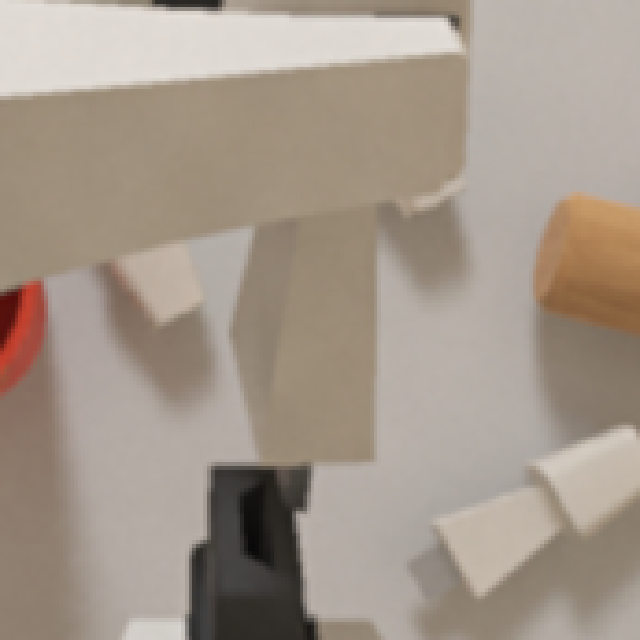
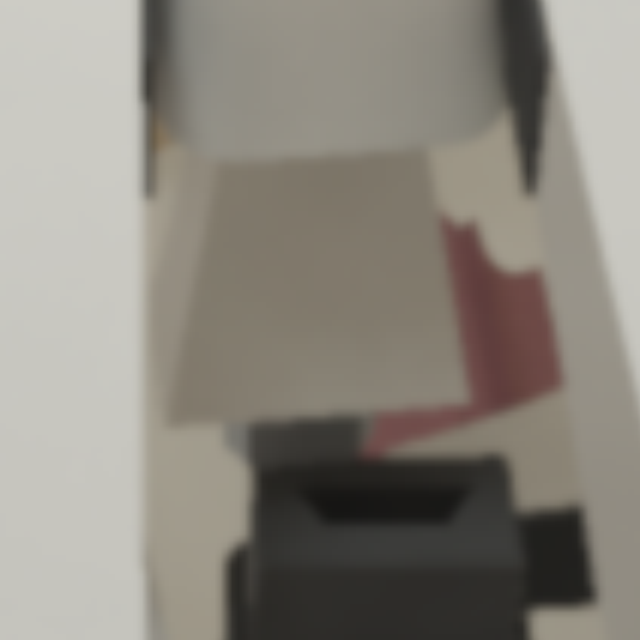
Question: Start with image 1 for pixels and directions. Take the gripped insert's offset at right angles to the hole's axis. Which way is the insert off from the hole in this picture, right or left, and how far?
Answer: Right, 2 mm
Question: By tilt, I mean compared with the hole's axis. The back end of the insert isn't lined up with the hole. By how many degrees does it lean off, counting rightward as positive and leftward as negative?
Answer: +1.9°
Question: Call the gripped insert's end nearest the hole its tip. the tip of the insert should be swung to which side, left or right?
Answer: right
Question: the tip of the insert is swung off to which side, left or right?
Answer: left
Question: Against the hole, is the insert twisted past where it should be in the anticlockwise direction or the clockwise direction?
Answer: anticlockwise
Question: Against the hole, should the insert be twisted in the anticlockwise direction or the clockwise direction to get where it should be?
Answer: clockwise
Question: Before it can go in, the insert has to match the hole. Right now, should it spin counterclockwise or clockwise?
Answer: clockwise
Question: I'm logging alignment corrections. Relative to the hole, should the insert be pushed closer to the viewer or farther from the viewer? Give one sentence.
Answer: It should be pushed closer to the viewer.
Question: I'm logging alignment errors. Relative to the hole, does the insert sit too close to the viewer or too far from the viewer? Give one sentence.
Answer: It sits too far from the viewer.
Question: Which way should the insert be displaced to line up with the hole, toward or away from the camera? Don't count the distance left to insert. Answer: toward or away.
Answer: toward
